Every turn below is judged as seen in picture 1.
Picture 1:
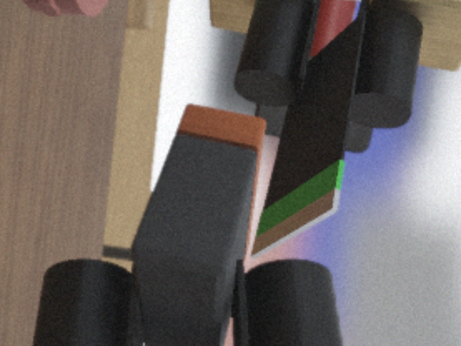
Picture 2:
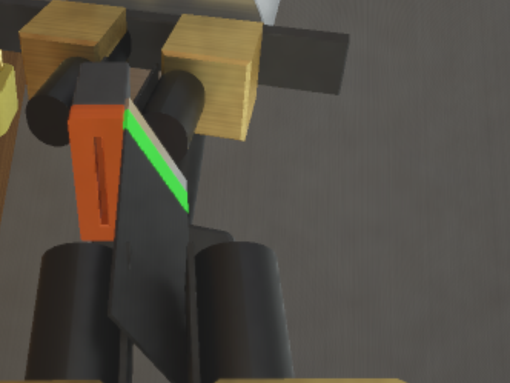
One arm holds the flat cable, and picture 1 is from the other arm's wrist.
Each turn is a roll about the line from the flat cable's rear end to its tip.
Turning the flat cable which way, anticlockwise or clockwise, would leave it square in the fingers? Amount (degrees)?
Anticlockwise, 29 degrees
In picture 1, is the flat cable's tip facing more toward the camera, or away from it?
Toward
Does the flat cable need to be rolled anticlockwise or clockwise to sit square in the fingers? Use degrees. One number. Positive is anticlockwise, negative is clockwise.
29
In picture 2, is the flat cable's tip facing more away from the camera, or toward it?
Away
